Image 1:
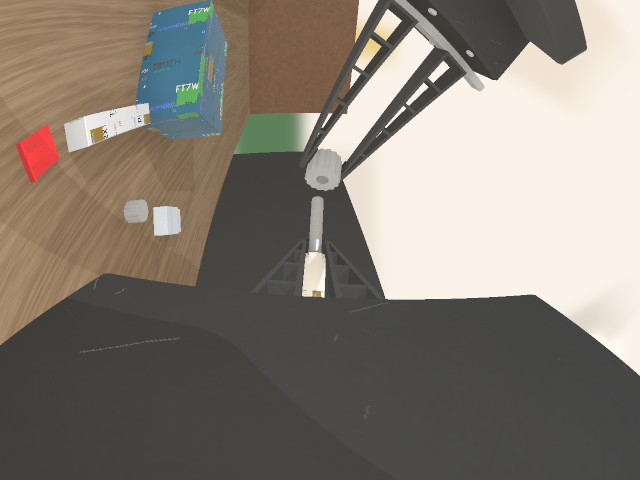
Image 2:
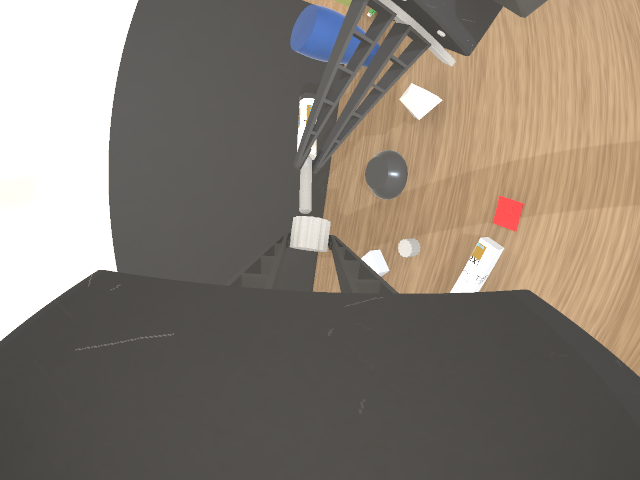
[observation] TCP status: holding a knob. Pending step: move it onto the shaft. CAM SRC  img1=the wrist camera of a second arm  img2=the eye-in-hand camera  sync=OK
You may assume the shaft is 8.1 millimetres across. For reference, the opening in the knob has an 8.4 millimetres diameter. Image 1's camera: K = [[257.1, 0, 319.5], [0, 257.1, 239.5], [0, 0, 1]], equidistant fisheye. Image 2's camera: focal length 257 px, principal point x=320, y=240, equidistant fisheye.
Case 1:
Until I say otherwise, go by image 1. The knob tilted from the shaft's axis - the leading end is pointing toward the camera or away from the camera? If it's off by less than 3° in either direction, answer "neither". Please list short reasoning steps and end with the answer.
Leading end at x=322, y=179
10 mm back along its center line: x=324, y=168
If it were straight, that would be at x=322, y=168
The difference has a component of 0.7 px away from the camera
At about 0.87 px/mm, that's 0.7 / 0.87 = 0.8 mm
Its tail end leans asin(0.8 / 10) = 5° that way, so its leading end points toward the camera
Final answer: toward
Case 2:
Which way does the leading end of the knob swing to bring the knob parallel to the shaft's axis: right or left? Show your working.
Leading end at x=322, y=179
10 mm back along its center line: x=324, y=168
If it were straight, that would be at x=322, y=168
The difference has a component of 1.2 px right
At about 1.46 px/mm, that's 1.2 / 1.46 = 0.8 mm
Its tail end leans asin(0.8 / 10) = 5° that way, so its leading end points left
Final answer: right
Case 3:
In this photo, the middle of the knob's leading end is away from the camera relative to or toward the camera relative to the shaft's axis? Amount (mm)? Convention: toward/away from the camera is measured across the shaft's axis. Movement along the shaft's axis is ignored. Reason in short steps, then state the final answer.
Image 1: leading end at x=322, y=179, shaft at x=317, y=197
Image 2: leading end at x=312, y=220, shaft at x=305, y=213
Let g be the gap along the axis, d the offset away from image 1's camera, and s the offset to the right in image 1
s ≈ 2.4 mm
In image 1 it looks 12.1 mm out along the axis: 0.86 g - 0.51 d = 12.1
In image 2 it looks 4.4 mm out along the axis: 0.97 g + 0.19 d - 0.13 s = 4.4
Solving: g = 7.1 mm, d = -11.7 mm
Final answer: 11.7 mm toward
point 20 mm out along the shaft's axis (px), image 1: x=319, y=174
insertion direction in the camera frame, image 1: [-0.04, 0.93, -0.36]
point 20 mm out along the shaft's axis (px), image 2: x=304, y=242
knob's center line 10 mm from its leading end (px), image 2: x=309, y=235
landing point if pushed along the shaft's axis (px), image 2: x=312, y=209
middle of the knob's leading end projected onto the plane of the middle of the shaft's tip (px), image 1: x=321, y=188
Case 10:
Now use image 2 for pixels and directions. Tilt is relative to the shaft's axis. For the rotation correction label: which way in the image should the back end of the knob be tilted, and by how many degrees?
Right, 7°
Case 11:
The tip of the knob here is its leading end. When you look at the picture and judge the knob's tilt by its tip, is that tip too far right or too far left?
The tip is too far right.
